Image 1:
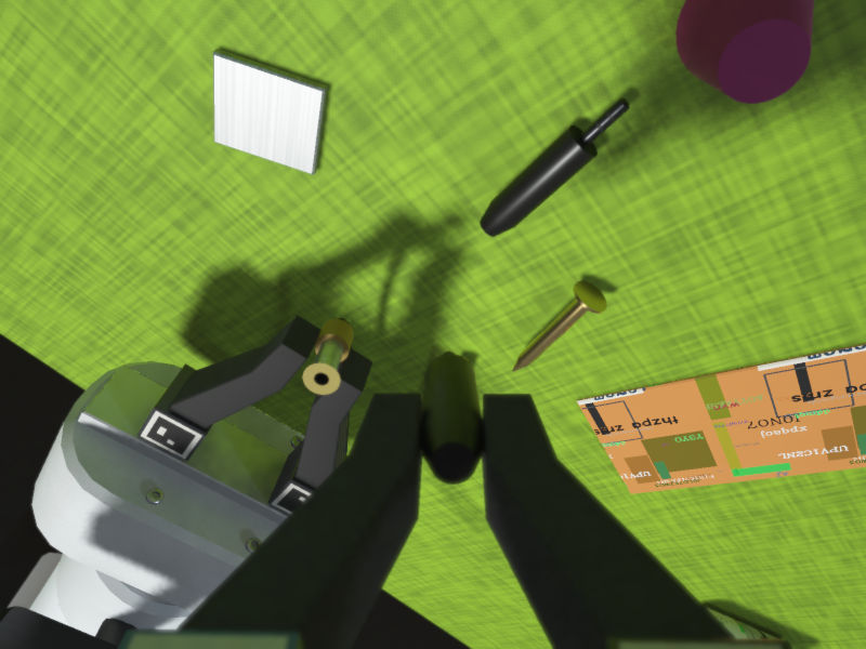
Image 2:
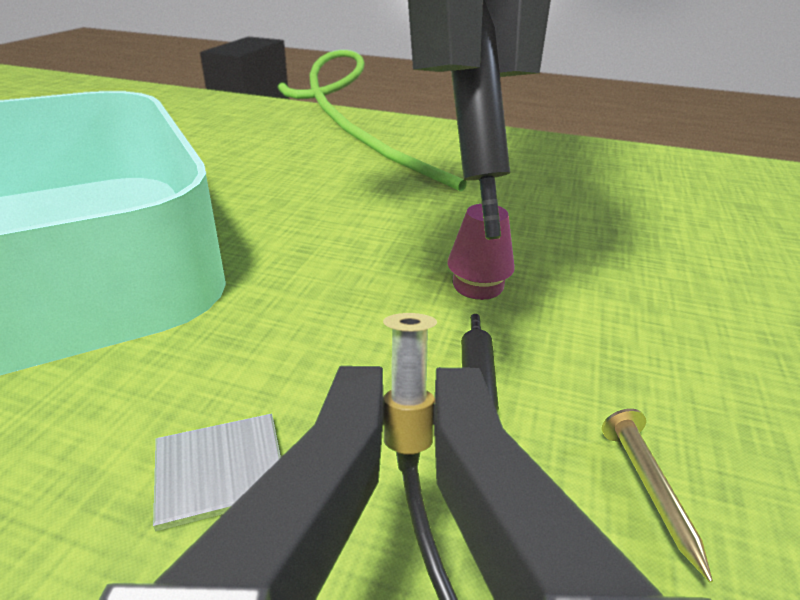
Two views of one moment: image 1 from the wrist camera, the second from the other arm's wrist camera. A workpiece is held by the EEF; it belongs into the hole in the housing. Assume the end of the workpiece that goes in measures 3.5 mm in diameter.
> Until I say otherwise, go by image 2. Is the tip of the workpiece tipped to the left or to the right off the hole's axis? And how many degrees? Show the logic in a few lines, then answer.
Tip at (493, 239)
30 mm back along its center line: (478, 103)
If it were straight, that would be at (501, 97)
The difference has a component of 21.7 px to the left
At about 4.71 px/mm, that's 21.7 / 4.71 = 4.6 mm
Its back end leans asin(4.6 / 30) = 9° that way, so its tip points to the right
=> Right, 9°

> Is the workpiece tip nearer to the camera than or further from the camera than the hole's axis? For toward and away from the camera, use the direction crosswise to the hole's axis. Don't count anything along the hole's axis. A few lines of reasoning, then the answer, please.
Image 2: tip at (493, 239), hole at (410, 321)
Image 1: tip at (449, 357), hole at (321, 379)
Let g be the gap along the axis, d the offset away from image 2's camera, and s the offset to the right in image 2
s ≈ 15.9 mm
In image 2 it looks 18.8 mm out along the axis: 0.95 g + 0.32 d - 0.03 s = 18.8
In image 1 it looks -13.5 mm out along the axis: 0.58 g - 0.76 d + 0.29 s = -13.5
Solving: g = 9.8 mm, d = 31.3 mm
=> Further

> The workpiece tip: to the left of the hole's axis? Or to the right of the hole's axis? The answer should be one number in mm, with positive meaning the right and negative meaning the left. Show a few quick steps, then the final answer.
Tip at (493, 239), hole at (410, 321)
Gap along the axis ≈ 9.7 mm
Pushed straight in, it lands at (491, 281)
Its miss has a component of 78.3 px to the right
Scale that way ≈ 4.92 px/mm
Offset = 78.3 / 4.92 = 15.9 mm
=> 15.9

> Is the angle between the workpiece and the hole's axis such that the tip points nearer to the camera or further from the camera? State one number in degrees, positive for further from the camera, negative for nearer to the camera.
-11

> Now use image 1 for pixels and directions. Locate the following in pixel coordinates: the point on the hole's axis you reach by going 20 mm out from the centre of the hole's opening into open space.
(304, 427)

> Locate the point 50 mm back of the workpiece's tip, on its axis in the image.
(453, 456)

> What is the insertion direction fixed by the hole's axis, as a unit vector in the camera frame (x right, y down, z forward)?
[0.03, -0.47, 0.88]

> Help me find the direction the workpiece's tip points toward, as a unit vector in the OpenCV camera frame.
[0.01, -0.24, 0.97]

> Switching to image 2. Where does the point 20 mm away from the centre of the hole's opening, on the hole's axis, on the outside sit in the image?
(411, 209)

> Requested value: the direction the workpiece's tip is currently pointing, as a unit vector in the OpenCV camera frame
[0.12, 0.99, 0.08]

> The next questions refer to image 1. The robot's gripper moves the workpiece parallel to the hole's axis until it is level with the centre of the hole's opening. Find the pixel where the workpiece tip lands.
(449, 337)
